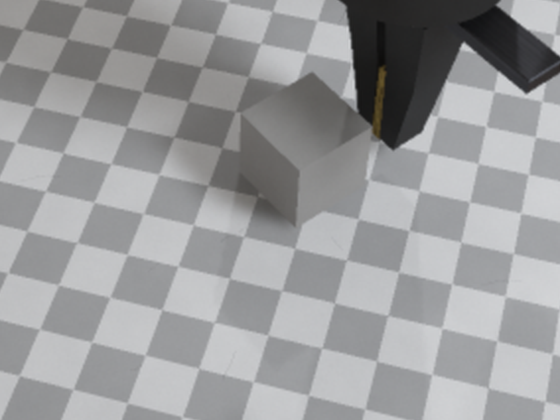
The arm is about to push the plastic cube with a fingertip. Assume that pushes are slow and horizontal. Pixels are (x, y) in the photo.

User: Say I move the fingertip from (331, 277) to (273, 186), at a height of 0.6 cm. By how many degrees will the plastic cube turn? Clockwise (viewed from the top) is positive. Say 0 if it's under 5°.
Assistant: 48

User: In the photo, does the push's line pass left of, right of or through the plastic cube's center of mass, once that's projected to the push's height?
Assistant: Left of it

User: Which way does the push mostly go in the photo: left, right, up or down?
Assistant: up
